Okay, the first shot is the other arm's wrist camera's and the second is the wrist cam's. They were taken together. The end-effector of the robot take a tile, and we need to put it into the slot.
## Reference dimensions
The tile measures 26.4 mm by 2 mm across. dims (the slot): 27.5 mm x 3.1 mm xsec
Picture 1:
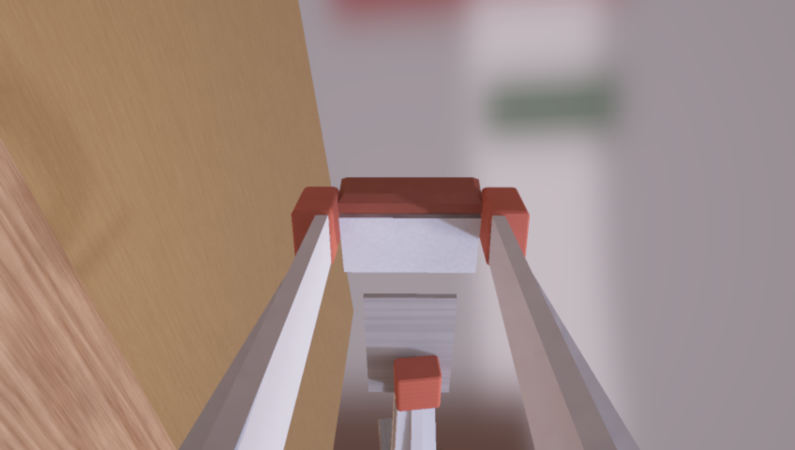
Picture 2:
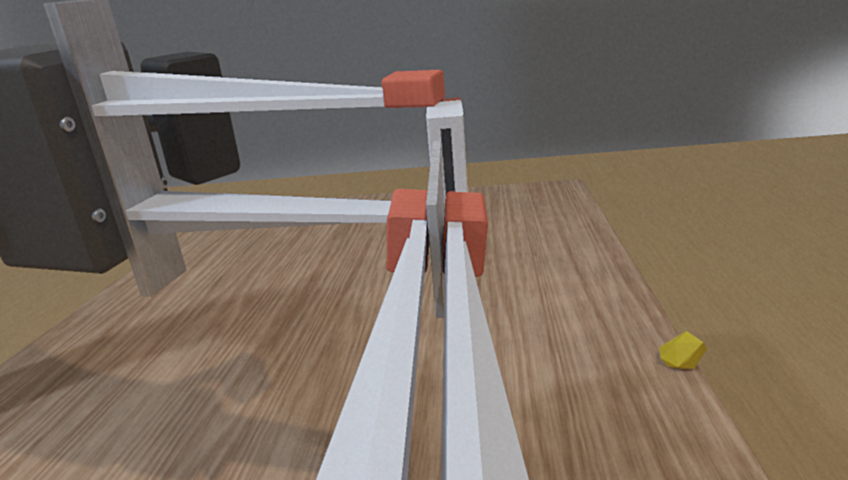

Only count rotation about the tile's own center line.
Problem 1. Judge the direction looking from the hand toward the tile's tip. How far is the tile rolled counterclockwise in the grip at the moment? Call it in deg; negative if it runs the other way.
6

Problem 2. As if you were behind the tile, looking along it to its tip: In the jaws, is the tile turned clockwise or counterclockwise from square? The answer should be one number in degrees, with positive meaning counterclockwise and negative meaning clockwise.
6

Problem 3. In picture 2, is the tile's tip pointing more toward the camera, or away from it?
Away

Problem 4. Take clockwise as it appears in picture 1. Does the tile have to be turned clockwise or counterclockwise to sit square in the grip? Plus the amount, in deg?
6° counterclockwise
